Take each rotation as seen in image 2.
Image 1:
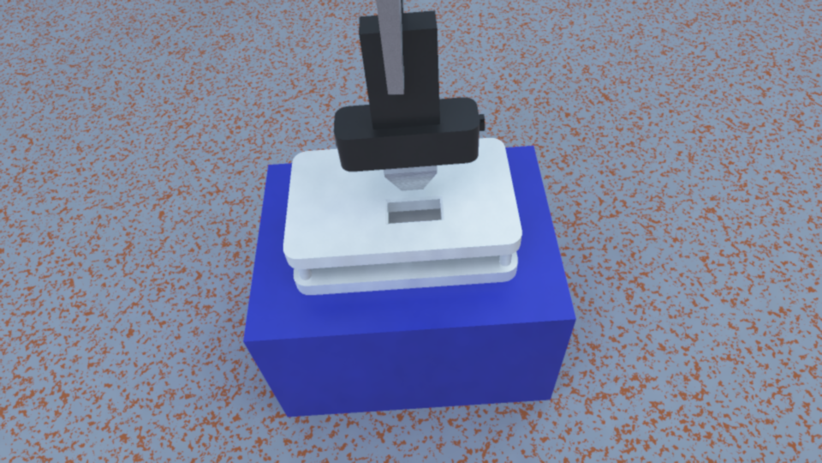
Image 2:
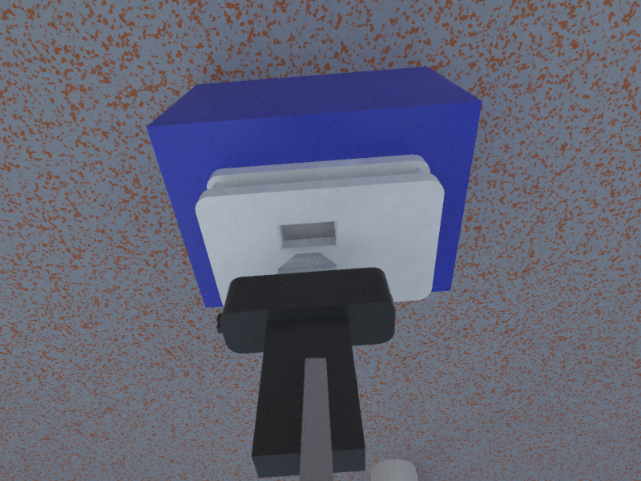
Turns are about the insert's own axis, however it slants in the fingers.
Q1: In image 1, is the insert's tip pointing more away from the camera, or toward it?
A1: Away

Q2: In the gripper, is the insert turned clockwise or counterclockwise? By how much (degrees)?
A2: 4° counterclockwise
